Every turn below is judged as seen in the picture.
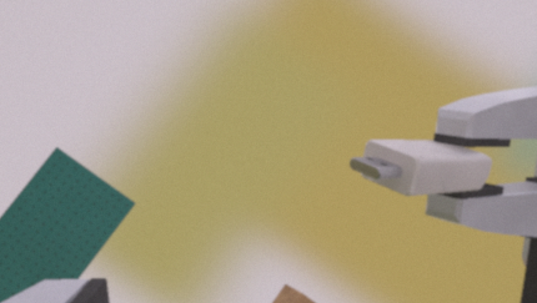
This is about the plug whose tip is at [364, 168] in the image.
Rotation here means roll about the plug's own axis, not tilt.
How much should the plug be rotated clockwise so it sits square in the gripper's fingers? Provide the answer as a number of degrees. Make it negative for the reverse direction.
-8

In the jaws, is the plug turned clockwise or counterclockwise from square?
Clockwise
